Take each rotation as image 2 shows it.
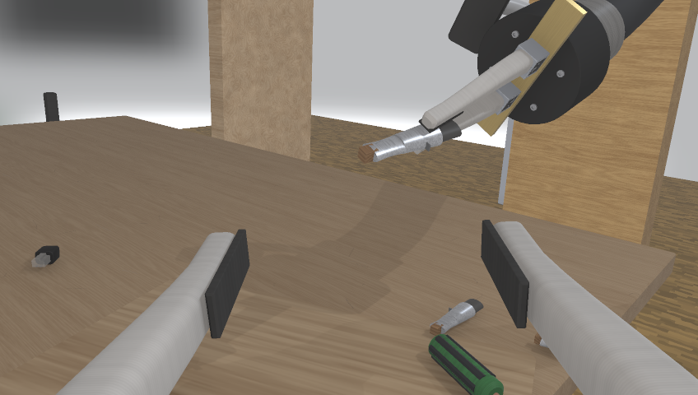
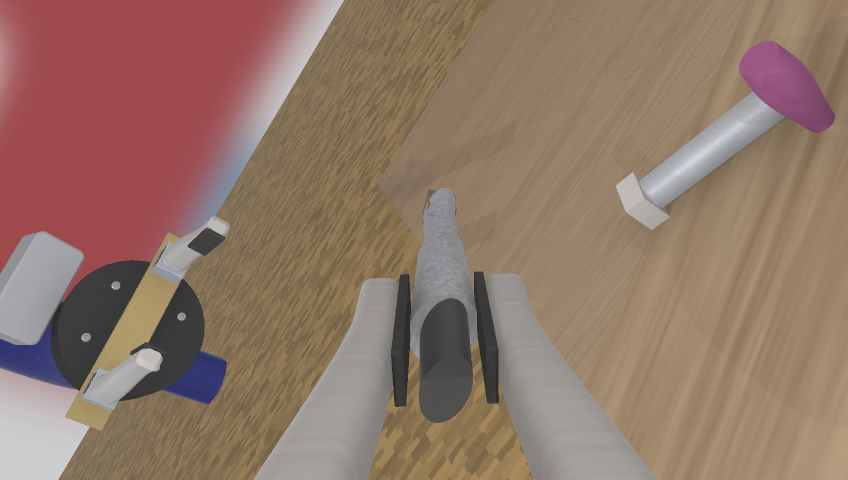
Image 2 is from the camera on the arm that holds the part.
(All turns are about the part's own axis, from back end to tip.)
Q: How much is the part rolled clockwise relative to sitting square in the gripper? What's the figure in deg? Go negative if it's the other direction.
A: 16
